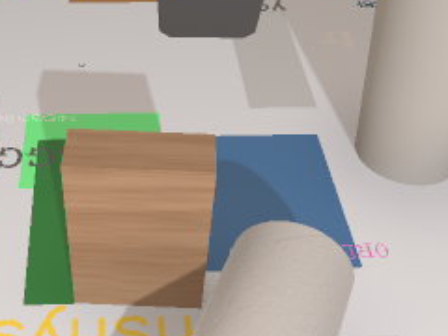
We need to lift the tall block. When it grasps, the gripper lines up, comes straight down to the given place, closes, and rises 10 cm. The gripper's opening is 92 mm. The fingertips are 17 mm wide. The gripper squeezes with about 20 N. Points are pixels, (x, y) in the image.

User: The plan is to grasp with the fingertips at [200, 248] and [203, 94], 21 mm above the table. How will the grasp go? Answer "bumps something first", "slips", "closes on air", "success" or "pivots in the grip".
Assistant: bumps something first
